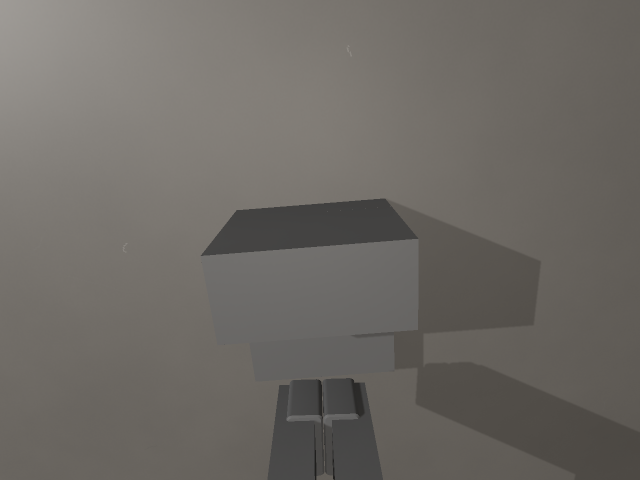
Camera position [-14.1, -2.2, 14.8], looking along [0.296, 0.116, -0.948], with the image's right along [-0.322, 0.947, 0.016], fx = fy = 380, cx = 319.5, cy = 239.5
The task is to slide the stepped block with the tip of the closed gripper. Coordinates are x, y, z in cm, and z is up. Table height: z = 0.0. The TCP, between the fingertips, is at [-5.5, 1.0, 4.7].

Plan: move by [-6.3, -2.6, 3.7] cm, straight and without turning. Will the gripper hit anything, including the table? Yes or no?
No

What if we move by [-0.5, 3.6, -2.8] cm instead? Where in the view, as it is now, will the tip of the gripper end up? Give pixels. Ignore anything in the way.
[409, 370]

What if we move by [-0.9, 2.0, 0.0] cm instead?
[388, 401]

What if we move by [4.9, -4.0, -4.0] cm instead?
[203, 404]
